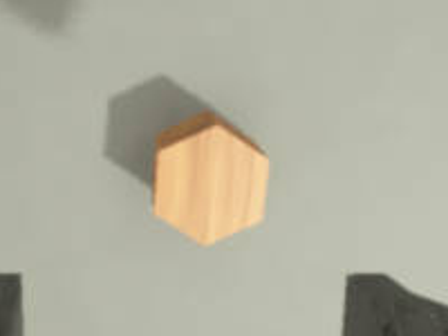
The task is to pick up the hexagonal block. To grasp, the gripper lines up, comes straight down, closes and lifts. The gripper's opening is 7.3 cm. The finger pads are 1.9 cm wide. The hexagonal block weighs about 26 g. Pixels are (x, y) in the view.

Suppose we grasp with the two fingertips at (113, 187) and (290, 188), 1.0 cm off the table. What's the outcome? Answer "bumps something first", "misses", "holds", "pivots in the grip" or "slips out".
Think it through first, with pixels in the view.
Way in: clear.
The fingers overlap it by 1.8 cm from their tips.
Width at the pads: 4.2 cm
Once gripped, the pads press on it head-on.
Weight: about 26 g
Center of mass: (206, 175), 0.7 cm horizontally from the middle of where it's gripped
The pads can hold that.
Answer: holds
